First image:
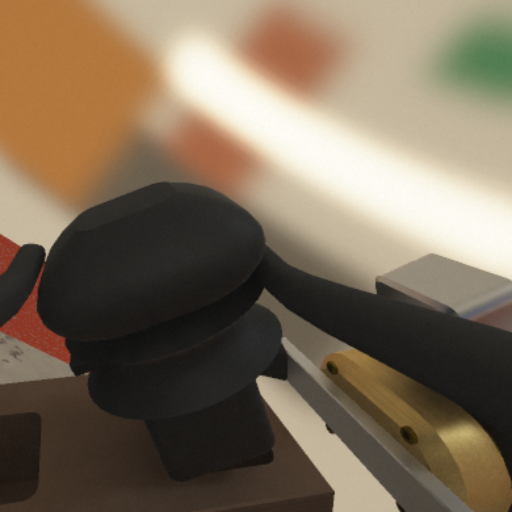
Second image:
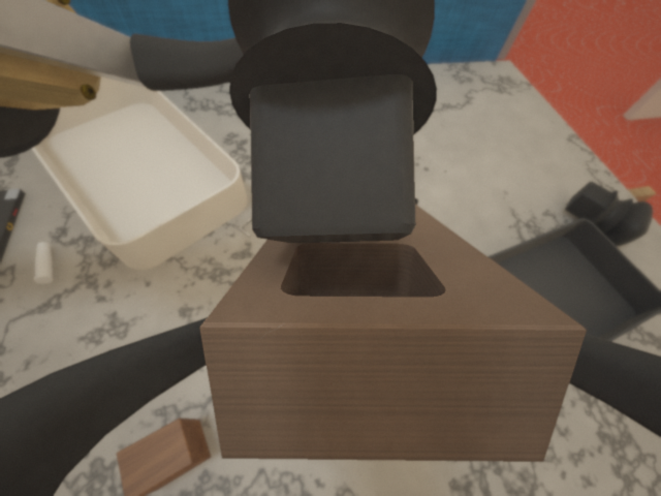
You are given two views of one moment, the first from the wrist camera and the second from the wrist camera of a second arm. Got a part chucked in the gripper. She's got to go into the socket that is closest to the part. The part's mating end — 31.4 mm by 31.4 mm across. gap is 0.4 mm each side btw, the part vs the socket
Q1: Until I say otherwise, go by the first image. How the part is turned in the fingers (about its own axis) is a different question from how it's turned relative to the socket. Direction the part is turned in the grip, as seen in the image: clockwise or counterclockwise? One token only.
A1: counterclockwise
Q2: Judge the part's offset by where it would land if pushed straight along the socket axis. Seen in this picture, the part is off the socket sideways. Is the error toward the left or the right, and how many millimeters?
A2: Toward the right, 1 mm
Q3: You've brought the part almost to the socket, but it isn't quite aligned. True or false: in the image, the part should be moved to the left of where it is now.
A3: True
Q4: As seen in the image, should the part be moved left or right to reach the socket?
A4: Left
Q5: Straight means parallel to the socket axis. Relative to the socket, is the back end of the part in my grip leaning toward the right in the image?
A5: No
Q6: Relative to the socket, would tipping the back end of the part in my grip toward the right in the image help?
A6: Yes
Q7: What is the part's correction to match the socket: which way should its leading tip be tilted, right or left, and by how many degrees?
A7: Left, 18 degrees
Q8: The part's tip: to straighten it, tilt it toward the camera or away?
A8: Toward, by 10°.
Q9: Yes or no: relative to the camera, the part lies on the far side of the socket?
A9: No
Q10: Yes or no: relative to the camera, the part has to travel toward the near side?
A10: No
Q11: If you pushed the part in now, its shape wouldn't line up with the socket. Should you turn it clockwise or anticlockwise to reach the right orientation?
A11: Turn it anticlockwise.
